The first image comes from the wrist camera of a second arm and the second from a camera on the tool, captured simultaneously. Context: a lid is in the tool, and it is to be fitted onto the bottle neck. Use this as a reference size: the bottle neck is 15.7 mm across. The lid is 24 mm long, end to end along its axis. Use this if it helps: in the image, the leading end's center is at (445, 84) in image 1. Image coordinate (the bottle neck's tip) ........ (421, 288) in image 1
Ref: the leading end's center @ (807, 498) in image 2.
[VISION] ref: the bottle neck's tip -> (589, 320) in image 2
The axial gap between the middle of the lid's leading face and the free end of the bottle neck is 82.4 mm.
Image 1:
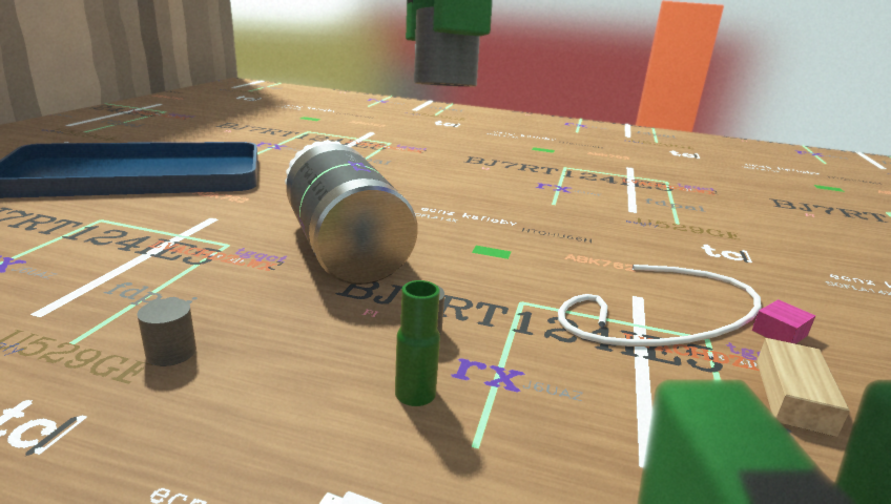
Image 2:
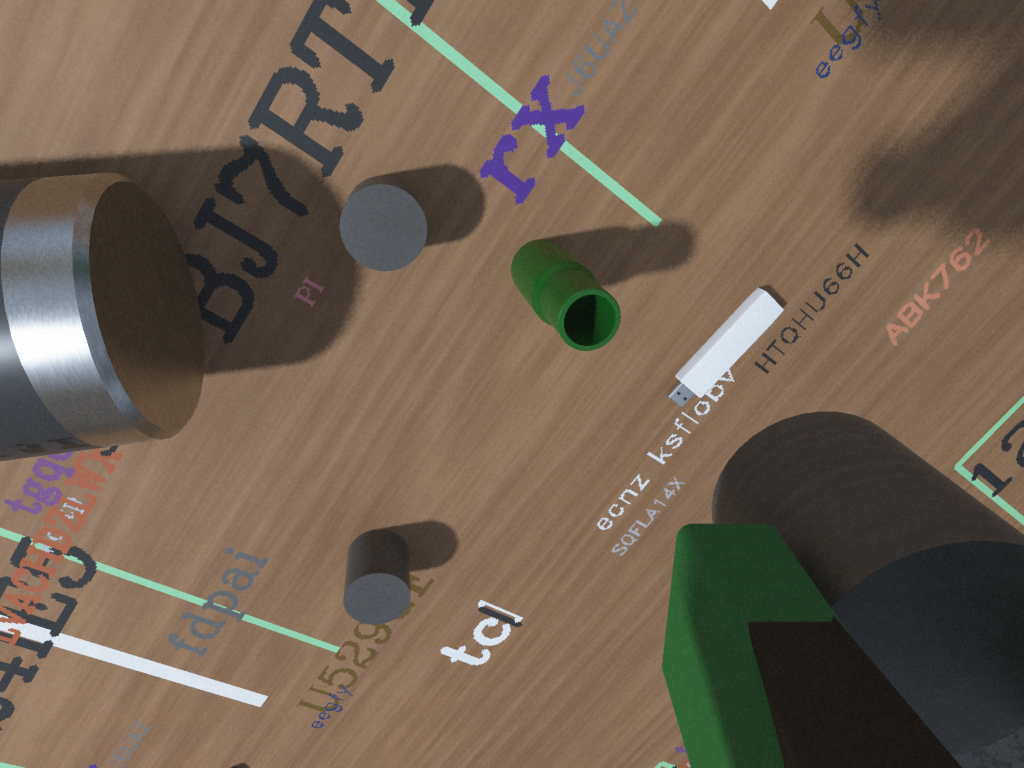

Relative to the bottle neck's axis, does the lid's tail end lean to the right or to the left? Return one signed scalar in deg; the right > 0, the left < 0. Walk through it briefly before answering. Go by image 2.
Leading end at (807, 498)
20 mm back along its center line: (914, 624)
If it were straight, that would be at (951, 631)
The difference has a component of 37.2 px to the left
At about 10.33 px/mm, that's 37.2 / 10.33 = 3.6 mm
Its tail end leans asin(3.6 / 20) = 10° that way, so its leading end points to the right
Answer: -10
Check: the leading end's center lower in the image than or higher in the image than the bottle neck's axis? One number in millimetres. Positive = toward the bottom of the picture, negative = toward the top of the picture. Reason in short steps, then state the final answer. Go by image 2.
Leading end at (807, 498), bottle neck at (589, 320)
Gap along the axis ≈ 82.4 mm
Pushed straight on, it lands at (593, 301)
Its miss has a component of 19.7 px toward the top of the picture
Scale that way ≈ 4.05 px/mm
Offset = 19.7 / 4.05 = 4.9 mm
Answer: -4.9
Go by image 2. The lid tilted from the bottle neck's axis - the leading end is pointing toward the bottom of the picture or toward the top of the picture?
down
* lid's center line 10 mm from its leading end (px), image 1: (446, 55)
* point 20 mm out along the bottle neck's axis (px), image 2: (617, 349)
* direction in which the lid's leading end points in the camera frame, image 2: [0.00, -0.36, 0.93]
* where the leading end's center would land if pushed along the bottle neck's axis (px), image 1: (432, 288)
